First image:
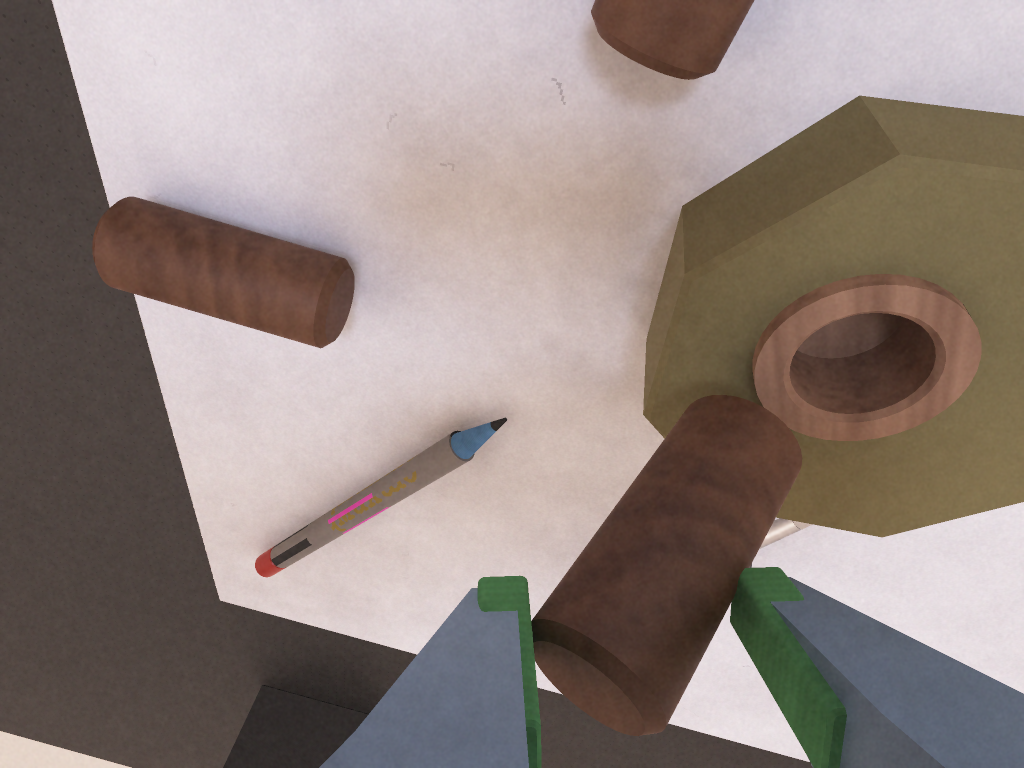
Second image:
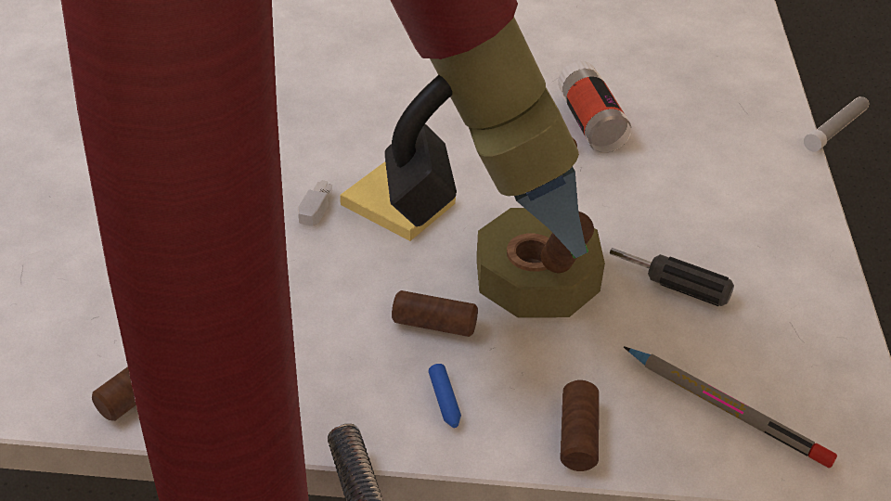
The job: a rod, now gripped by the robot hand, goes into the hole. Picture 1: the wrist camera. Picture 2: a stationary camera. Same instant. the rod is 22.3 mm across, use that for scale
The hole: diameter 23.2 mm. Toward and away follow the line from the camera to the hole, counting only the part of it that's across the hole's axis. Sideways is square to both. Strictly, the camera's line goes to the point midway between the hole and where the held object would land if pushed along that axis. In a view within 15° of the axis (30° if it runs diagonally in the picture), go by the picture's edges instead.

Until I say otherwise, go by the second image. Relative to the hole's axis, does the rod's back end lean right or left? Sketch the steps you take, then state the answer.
Tip at (556, 258)
20 mm back along its center line: (563, 247)
If it were straight, that would be at (559, 236)
The difference has a component of 5.5 px right
At about 1.55 px/mm, that's 5.5 / 1.55 = 3.5 mm
Its back end leans asin(3.5 / 20) = 10° that way, so its tip points left
Answer: right
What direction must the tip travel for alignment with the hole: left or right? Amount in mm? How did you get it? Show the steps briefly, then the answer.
Tip at (556, 258), hole at (532, 250)
Gap along the axis ≈ 7.8 mm
Pushed straight in, it lands at (555, 267)
Its miss has a component of 24.2 px right
Scale that way ≈ 1.48 px/mm
Offset = 24.2 / 1.48 = 16.4 mm
Answer: 16.4 mm left
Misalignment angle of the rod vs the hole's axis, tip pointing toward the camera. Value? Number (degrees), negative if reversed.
-24
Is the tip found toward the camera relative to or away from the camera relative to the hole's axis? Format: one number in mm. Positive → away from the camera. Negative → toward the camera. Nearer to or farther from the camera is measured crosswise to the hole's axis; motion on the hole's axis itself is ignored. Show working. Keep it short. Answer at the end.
The second image: tip at (556, 258), hole at (532, 250)
The first image: tip at (742, 436), hole at (861, 370)
Let g be the gap along the axis, d the offset away from the second image's camera, and s the offset to the right in the second image
s ≈ 16.3 mm
In the second image it looks -3.9 mm out along the axis: 0.75 g + 0.66 d - 0.01 s = -3.9
In the first image it looks -21.8 mm across the axis (right is positive): 0.69 d - 0.73 s = -21.8
Solving: g = 7.6 mm, d = -14.3 mm
Answer: -14.3
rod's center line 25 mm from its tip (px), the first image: (682, 533)
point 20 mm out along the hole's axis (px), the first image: (890, 453)
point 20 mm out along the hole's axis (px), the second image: (535, 228)
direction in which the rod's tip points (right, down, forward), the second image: [-0.13, 0.37, 0.92]
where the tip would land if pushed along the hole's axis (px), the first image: (739, 407)
